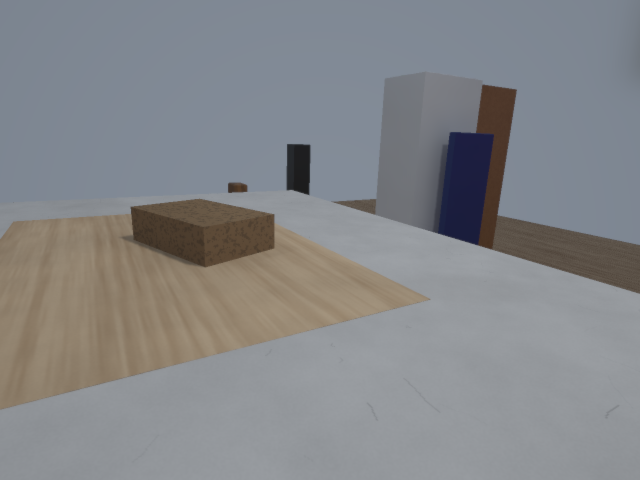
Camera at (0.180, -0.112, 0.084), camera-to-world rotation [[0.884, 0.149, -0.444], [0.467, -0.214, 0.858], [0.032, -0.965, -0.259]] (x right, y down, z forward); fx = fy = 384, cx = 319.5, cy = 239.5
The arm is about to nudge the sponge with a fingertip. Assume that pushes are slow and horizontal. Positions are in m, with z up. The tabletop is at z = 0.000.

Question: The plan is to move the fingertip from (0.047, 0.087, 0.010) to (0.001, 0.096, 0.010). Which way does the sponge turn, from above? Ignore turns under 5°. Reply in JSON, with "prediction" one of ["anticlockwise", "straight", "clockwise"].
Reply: {"prediction": "straight"}
